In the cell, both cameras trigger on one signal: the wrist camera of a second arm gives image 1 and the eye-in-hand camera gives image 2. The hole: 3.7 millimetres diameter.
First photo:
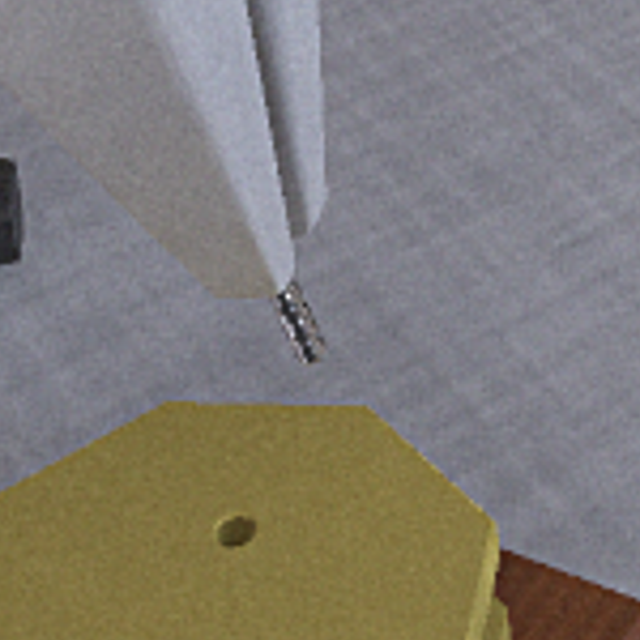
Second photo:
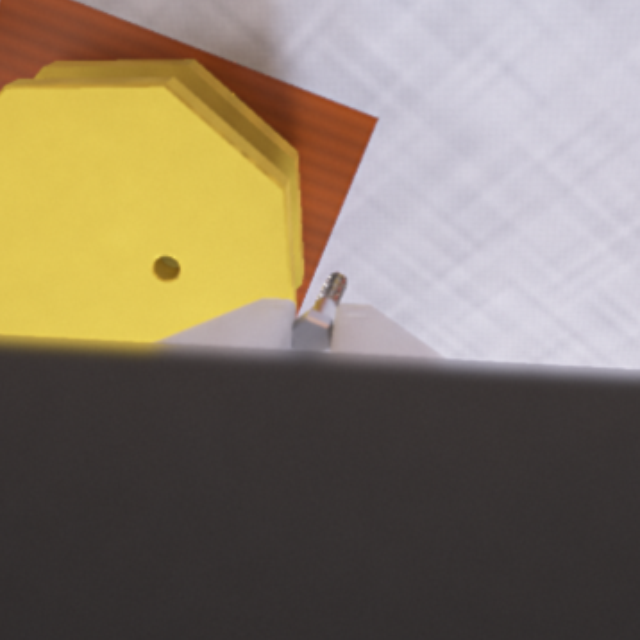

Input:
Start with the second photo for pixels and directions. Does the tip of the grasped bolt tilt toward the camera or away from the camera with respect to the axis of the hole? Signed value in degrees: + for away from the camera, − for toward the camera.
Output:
6
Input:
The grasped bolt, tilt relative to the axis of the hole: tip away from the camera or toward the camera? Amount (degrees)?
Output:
6° away
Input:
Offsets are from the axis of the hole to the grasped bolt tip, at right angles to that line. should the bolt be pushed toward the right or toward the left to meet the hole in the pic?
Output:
toward the left
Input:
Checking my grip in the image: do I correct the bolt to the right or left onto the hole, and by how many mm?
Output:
Left, 22.3 mm
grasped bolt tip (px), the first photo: [313, 353]
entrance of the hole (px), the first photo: [235, 530]
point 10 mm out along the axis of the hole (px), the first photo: [211, 447]
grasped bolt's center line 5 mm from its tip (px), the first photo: [295, 316]
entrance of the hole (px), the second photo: [166, 268]
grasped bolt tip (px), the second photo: [337, 281]
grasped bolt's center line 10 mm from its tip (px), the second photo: [324, 309]
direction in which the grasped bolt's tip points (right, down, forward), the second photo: [0.11, -0.19, 0.98]
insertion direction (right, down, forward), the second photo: [0.00, -0.33, 0.94]
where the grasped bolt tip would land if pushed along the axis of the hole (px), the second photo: [337, 280]
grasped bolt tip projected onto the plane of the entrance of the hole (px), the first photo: [313, 356]
